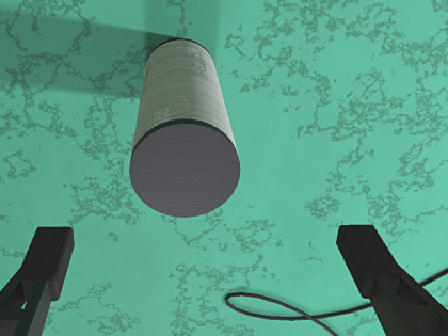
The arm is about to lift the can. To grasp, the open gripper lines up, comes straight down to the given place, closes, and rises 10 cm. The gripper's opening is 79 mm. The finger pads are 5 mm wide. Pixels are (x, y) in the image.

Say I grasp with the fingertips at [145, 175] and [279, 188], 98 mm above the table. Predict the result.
A finger catches its edge, and pushes it aside.
